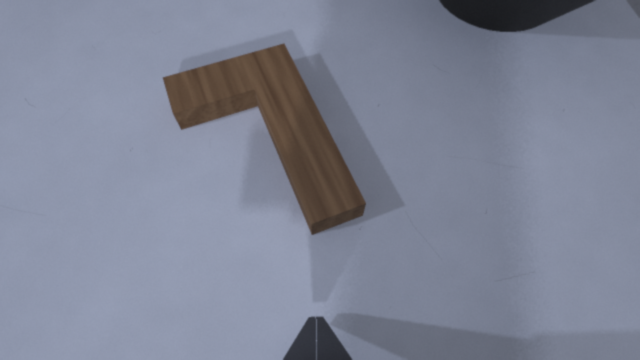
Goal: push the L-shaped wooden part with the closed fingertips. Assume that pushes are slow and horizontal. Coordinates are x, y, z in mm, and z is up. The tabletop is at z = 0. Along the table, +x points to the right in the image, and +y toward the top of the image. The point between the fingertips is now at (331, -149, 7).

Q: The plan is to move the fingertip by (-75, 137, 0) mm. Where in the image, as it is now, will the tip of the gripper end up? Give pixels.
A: (187, 73)

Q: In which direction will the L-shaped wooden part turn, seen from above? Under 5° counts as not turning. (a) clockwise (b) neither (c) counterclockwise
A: a
